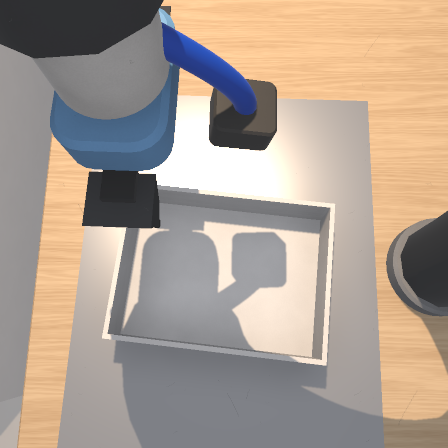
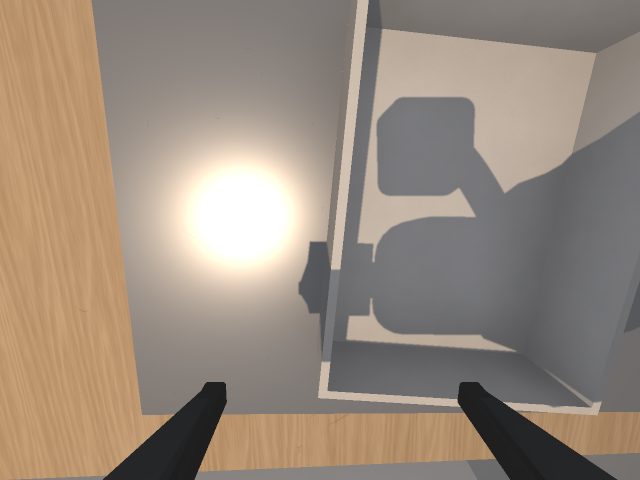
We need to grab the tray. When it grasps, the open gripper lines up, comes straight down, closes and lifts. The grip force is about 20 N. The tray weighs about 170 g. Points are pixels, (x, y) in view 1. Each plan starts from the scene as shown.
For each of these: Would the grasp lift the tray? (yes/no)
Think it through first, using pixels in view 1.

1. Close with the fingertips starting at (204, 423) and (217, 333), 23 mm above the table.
Way in: clear.
The fingers overlap it by 24 mm from their tips.
Width at the pads: 4 mm
Once gripped, the pads press on it head-on.
Weight: about 170 g
Center of mass: (223, 273), 67 mm horizontally from the middle of where it's gripped
The pads can hold that.
Answer: yes

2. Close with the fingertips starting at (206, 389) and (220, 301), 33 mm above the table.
Way in: clear.
The fingers overlap it by 13 mm from their tips.
Width at the pads: 3 mm
Once gripped, the pads press on it head-on.
Weight: about 170 g
Center of mass: (223, 273), 67 mm horizontally from the middle of where it's gripped
The pads can hold that.
Answer: yes
